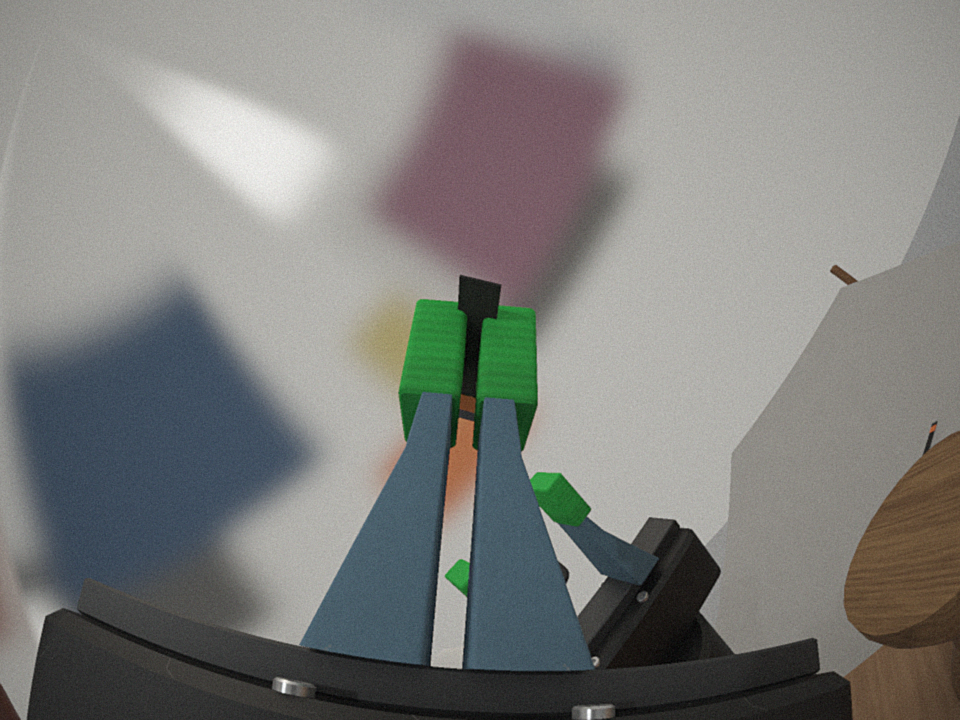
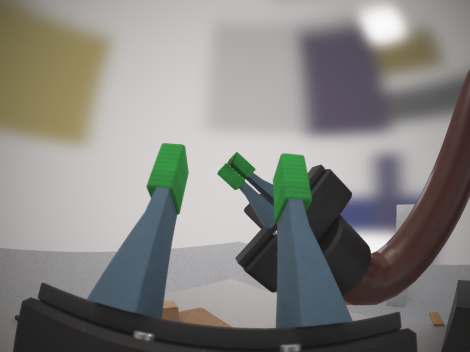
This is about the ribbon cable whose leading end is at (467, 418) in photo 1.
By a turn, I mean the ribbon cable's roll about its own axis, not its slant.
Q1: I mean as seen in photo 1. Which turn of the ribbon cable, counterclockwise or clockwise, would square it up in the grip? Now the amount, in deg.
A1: 13° counterclockwise
